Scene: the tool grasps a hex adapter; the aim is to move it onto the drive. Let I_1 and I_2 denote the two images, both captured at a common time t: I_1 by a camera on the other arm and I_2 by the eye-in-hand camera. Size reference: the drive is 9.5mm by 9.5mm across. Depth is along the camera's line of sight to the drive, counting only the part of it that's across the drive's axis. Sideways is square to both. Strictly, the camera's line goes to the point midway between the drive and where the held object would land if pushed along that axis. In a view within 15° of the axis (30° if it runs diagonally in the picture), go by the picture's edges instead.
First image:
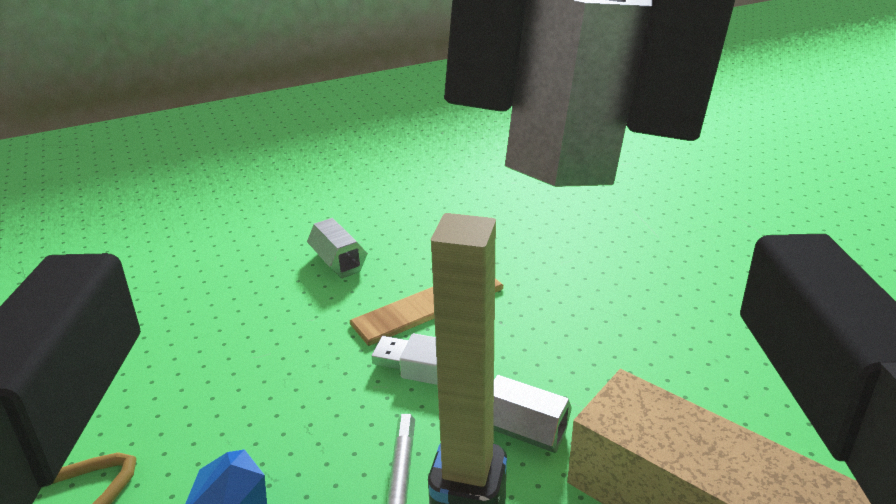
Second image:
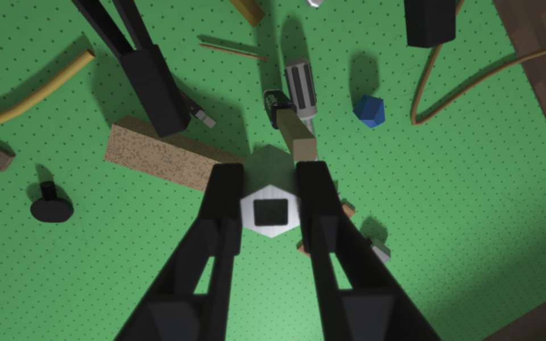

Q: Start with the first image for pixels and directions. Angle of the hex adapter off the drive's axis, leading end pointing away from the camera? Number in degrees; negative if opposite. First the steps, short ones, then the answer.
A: Leading end at (561, 166)
20 mm back along its center line: (583, 36)
If it were straight, that would be at (570, 39)
The difference has a component of 5.0 px further from the camera
At about 2.18 px/mm, that's 5.0 / 2.18 = 2.3 mm
Its rear end leans asin(2.3 / 20) = 7° that way, so its leading end points nearer to the camera
Answer: -7

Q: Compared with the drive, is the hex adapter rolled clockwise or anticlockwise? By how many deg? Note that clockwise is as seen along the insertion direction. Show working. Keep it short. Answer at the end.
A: Across its leading end, its midline runs from (509, 157) to (615, 175)
Matched to the drive, that would run from (509, 157) to (615, 175)
So it's rolled about 0°
Answer: 0 deg

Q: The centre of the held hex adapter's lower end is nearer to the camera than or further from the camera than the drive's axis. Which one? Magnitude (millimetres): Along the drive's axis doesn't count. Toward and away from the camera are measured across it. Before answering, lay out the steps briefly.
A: The first image: leading end at (561, 166), drive at (463, 229)
The second image: leading end at (269, 167), drive at (305, 150)
Let g be the gap along the axis, d the offset away from the first image's camera, and s the offset to the right in the first image
s ≈ 15.7 mm
In the first image it looks 9.6 mm out along the axis: 0.85 g + 0.53 d - 0.04 s = 9.6
In the second image it looks -1.5 mm out along the axis: 0.39 g + 0.86 d - 0.33 s = -1.5
Solving: g = 13.1 mm, d = -1.6 mm
Answer: 1.6 mm nearer

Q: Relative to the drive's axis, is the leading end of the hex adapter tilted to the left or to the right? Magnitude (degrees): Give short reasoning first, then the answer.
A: Leading end at (561, 166)
20 mm back along its center line: (583, 36)
If it were straight, that would be at (570, 39)
The difference has a component of 14.6 px to the right
At about 7.08 px/mm, that's 14.6 / 7.08 = 2.1 mm
Its rear end leans asin(2.1 / 20) = 6° that way, so its leading end points to the left
Answer: 6 deg left

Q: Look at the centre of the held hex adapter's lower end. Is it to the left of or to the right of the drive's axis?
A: Right

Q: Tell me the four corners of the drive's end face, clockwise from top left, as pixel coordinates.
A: (444, 212), (496, 218), (485, 247), (429, 240)

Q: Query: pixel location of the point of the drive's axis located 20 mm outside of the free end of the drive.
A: (462, 119)

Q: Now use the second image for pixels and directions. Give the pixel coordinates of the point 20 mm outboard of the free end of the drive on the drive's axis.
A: (317, 169)

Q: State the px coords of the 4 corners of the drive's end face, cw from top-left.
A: (293, 139), (316, 138), (316, 160), (293, 161)

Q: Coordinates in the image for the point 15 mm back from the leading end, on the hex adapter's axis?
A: (270, 191)

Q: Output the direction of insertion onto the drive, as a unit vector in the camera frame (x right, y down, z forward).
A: [-0.10, -0.38, 0.92]

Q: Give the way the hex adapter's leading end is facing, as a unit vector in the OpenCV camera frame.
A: [-0.02, -0.50, 0.87]

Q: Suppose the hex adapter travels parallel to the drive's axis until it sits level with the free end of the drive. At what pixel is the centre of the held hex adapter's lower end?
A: (266, 154)

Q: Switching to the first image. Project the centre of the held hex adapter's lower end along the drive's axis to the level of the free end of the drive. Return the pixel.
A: (556, 236)
